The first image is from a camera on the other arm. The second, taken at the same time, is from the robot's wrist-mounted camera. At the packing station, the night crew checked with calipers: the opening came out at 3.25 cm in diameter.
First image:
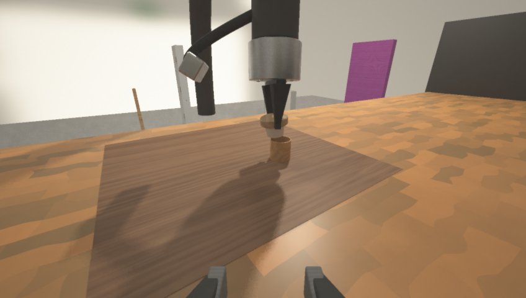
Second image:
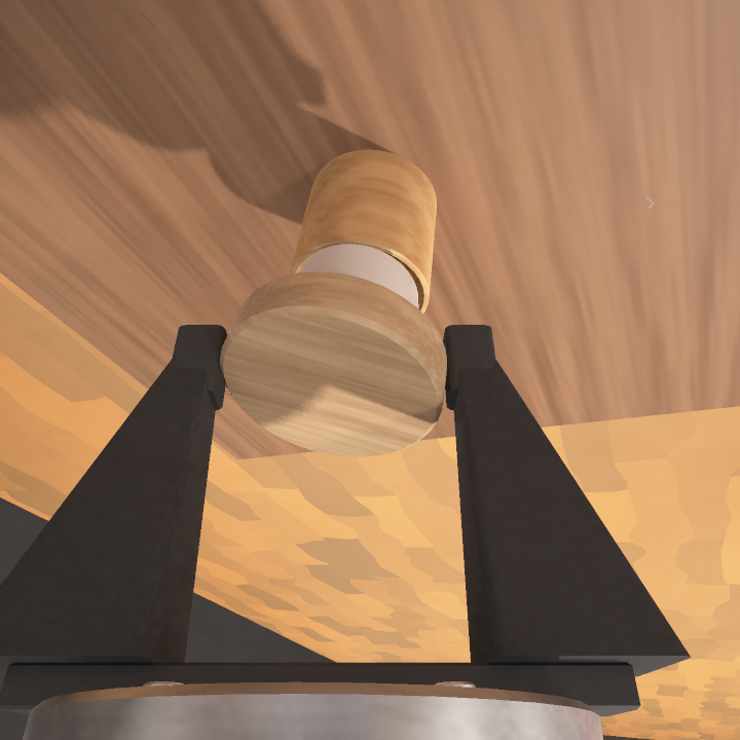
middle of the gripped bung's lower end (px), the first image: (275, 134)
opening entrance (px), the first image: (280, 139)
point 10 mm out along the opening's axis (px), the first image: (280, 133)
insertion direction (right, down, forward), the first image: [-0.01, 0.93, 0.38]
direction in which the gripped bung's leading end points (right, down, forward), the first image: [0.10, 0.89, 0.45]
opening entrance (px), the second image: (358, 293)
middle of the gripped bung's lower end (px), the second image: (357, 293)
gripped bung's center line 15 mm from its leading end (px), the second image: (344, 340)
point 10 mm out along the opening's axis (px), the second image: (352, 325)
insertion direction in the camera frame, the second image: [0.12, -0.82, 0.56]
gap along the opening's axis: 7.9 mm
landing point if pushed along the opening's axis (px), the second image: (362, 268)
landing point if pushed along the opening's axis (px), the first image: (275, 139)
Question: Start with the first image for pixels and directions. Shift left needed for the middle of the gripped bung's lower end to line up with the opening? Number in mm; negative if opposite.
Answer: -9.0
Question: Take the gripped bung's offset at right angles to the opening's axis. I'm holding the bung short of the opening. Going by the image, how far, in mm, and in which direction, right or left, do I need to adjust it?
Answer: 9.0 mm, right
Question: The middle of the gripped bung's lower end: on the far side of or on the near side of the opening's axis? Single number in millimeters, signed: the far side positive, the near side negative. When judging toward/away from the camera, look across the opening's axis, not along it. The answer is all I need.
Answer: -1.1
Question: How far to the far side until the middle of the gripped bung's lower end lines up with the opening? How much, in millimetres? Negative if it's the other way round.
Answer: 1.1
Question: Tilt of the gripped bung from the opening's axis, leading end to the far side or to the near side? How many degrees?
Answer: 5° to the far side
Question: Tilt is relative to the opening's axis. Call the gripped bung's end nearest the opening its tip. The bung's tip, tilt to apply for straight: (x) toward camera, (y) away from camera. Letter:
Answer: x
